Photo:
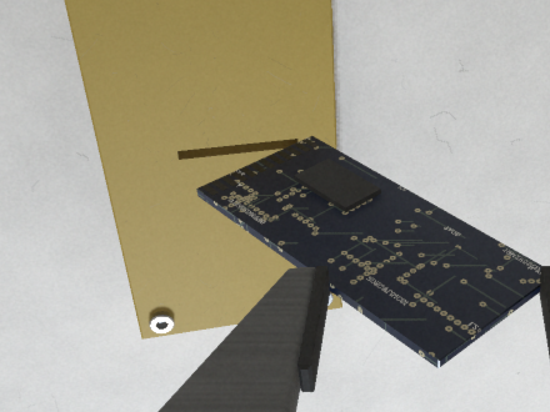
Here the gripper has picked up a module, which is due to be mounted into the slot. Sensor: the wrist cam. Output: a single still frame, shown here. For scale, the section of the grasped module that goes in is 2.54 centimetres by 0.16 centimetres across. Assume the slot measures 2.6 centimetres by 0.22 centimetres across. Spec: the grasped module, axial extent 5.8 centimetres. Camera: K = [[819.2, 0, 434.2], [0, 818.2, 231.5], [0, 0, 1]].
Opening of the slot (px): [239, 149]
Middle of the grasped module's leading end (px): [257, 164]
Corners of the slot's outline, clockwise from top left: [177, 151], [298, 138], [298, 147], [178, 159]
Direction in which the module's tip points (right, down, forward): [-0.72, -0.42, 0.55]
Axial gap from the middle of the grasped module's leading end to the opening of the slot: 30.5 mm
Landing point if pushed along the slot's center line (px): [240, 90]
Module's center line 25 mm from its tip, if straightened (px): [275, 244]
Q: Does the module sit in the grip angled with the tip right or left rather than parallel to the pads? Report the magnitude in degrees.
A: 46° left
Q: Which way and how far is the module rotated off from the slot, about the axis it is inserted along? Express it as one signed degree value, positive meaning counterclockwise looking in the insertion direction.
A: +2°
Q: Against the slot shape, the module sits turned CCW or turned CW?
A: CCW
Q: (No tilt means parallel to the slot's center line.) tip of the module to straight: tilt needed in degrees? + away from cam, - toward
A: +2°
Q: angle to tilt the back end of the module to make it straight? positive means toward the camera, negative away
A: +2°
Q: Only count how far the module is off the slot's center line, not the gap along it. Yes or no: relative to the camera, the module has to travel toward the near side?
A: No
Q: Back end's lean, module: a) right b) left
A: a
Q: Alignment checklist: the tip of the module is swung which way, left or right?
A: left
